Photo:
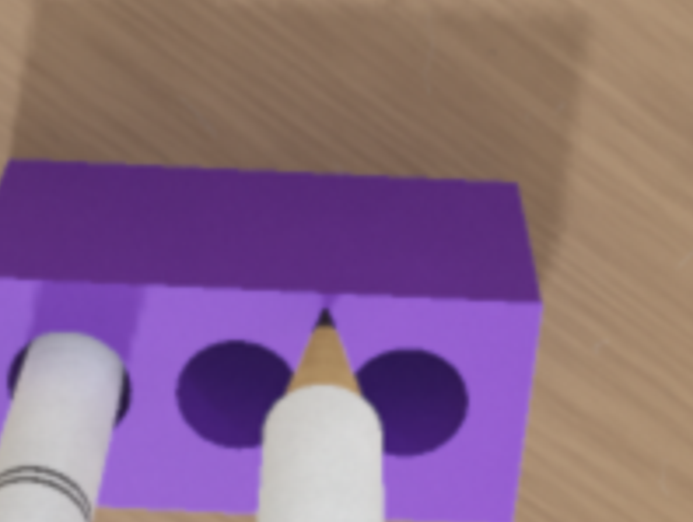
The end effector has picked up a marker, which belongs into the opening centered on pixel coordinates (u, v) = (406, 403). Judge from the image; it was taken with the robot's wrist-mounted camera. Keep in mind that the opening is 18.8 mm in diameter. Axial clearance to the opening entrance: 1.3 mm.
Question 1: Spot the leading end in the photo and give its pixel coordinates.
(325, 312)
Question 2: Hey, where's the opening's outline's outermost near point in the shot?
(405, 347)
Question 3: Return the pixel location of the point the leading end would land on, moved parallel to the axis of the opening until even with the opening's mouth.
(325, 308)
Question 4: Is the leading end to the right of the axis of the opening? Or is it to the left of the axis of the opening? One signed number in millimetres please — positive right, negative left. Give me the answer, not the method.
-12
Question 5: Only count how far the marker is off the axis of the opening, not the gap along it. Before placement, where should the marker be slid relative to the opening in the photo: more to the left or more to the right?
It should be slid more to the right.
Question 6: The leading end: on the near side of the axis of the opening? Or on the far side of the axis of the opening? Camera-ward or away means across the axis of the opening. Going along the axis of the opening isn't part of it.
near side
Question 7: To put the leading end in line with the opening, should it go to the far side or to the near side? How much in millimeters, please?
16 mm to the far side
